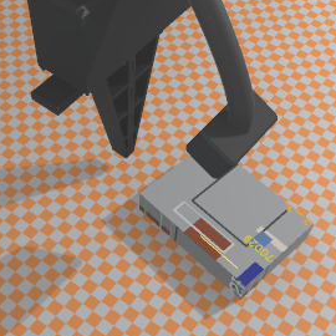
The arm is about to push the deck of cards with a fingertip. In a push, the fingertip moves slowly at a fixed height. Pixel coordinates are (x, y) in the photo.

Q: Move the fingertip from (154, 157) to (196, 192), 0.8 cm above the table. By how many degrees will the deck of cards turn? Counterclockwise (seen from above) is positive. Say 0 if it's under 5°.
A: 0
